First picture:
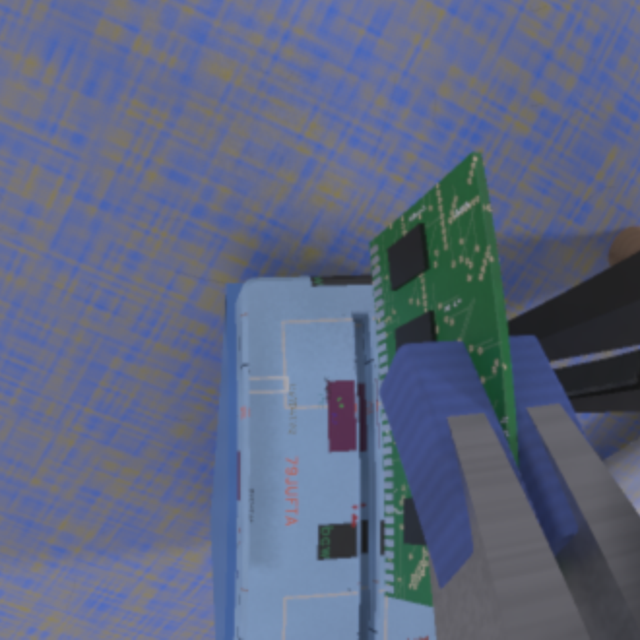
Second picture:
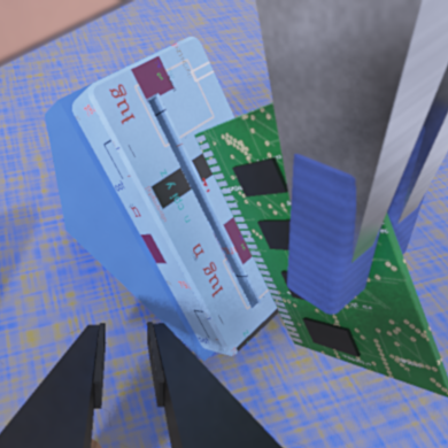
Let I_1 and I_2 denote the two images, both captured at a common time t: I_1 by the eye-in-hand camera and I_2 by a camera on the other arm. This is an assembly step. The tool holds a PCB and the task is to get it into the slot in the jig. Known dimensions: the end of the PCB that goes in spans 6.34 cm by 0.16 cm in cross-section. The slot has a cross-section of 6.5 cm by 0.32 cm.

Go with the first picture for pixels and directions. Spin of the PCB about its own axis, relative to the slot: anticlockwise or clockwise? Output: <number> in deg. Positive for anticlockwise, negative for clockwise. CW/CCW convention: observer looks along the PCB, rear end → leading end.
0
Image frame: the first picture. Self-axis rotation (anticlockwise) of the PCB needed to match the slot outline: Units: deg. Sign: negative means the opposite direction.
0
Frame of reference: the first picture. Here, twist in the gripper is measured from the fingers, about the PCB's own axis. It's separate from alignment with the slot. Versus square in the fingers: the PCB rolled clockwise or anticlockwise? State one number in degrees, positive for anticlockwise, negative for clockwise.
-1
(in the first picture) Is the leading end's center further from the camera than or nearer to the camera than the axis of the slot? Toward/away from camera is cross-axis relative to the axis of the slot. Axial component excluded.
further
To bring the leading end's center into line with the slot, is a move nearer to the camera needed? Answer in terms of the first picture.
yes
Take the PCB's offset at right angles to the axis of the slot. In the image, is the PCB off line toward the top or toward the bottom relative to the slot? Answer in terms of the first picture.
Toward the top
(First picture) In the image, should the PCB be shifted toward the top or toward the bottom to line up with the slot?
Toward the bottom
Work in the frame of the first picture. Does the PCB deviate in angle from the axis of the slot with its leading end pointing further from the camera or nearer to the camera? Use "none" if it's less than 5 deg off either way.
nearer
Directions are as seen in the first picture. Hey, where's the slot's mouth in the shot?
[368, 483]
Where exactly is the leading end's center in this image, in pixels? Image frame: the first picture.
[385, 415]
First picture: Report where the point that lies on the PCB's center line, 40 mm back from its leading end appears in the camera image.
[505, 379]
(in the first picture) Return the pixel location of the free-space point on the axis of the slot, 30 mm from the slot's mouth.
[420, 480]
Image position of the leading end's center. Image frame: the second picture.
[249, 245]
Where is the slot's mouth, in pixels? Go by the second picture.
[208, 209]
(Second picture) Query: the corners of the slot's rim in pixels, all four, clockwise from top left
[148, 100], [157, 95], [259, 302], [253, 308]
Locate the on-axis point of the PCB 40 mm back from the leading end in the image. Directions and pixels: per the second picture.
[395, 254]
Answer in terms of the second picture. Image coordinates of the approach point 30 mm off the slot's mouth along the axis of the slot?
[297, 192]
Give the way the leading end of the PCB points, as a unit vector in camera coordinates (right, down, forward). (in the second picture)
[-0.36, -0.07, 0.93]
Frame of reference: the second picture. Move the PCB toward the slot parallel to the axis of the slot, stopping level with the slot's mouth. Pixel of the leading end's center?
[224, 246]
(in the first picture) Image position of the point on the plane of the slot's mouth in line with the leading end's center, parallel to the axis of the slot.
[370, 420]
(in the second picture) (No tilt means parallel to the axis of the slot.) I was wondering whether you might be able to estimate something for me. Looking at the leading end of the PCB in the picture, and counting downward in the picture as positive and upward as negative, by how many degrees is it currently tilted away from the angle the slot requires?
-4°
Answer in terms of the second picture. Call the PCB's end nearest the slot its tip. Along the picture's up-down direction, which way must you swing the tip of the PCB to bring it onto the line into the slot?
Downward
